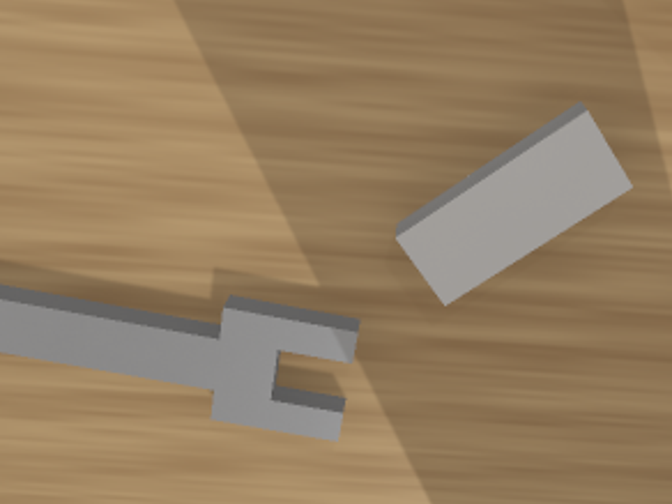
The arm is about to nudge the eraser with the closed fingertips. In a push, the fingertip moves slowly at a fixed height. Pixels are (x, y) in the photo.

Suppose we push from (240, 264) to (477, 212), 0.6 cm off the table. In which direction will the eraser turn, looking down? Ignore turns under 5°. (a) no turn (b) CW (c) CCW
a
